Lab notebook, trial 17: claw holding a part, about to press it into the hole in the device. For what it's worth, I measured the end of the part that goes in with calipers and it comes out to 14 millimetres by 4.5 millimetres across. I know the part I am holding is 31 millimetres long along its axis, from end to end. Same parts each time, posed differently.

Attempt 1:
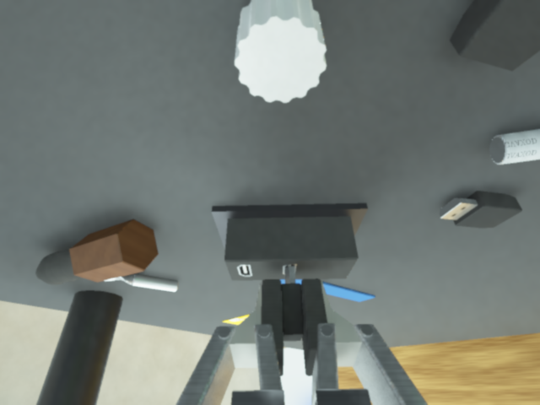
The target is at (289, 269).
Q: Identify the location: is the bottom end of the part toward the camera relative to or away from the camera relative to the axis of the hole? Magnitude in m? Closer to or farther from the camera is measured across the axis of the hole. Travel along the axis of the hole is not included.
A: 0.0000 m
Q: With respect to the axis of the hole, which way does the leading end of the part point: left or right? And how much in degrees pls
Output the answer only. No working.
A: 0.0°
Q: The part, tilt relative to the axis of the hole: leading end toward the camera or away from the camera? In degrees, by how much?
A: 0.0°
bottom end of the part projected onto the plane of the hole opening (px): (289, 269)
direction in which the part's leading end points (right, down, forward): [-0.01, -0.84, 0.55]

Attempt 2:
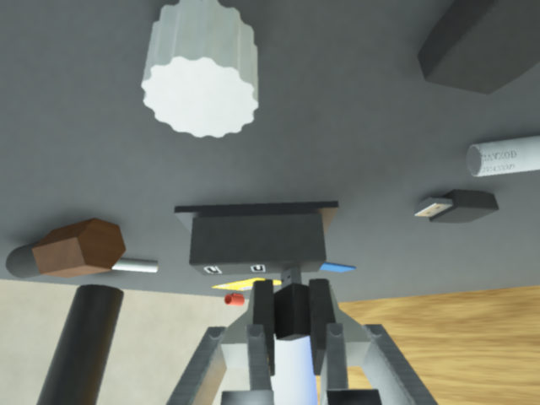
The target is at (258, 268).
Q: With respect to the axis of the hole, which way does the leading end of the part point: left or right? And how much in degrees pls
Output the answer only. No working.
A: 0.8° right
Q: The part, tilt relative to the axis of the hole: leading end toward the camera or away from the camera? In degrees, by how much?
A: 9.8° away
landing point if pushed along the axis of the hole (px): (289, 268)
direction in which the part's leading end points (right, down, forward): [-0.01, -0.84, 0.55]
